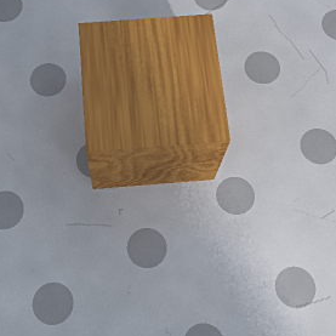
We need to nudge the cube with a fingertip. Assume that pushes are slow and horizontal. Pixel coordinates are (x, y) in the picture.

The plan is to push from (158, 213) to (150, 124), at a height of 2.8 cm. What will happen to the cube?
It slides along with almost no turn.
